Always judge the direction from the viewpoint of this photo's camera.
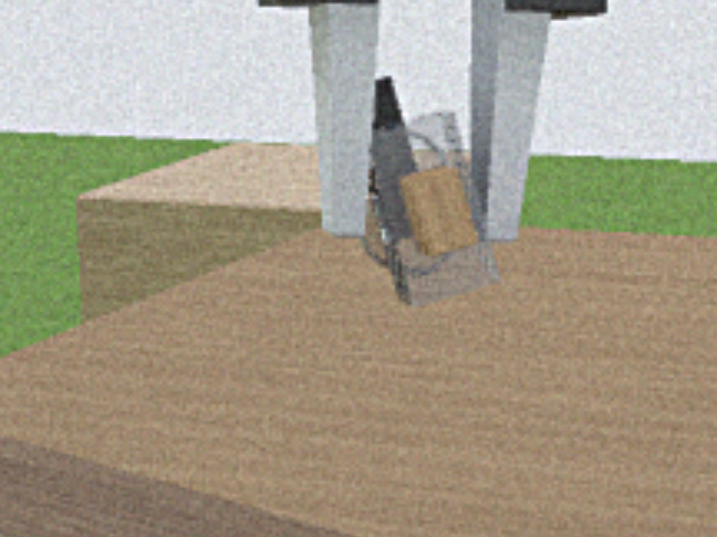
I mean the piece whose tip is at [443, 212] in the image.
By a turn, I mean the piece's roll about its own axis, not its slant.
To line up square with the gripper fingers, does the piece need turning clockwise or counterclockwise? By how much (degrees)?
18° clockwise
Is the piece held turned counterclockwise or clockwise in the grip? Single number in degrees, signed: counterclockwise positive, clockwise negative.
18
